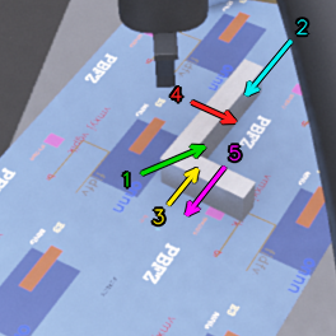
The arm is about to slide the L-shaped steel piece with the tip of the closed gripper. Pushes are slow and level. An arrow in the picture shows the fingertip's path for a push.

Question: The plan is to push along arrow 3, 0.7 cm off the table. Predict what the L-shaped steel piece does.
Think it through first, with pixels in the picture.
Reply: The push goes from (169, 203) to (196, 170).
In the picture, it goes mostly up.
The center of mass is at (214, 142). Projected to the push's height, it's at (214, 148).
The push's line passes through the center of mass.
Pushing up, through the center of mass, slides it with almost no turn.
Answer: It slides along with almost no turn.
